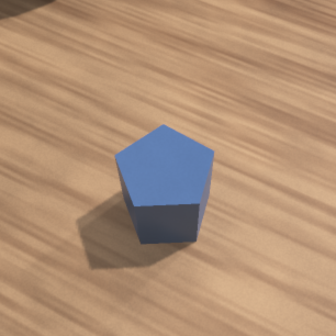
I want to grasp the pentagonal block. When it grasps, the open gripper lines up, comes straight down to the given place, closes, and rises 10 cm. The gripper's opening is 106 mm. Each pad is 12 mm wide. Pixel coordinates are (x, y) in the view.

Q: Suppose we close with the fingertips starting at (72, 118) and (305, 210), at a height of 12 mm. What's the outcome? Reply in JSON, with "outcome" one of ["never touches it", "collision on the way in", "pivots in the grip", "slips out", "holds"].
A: {"outcome": "holds"}
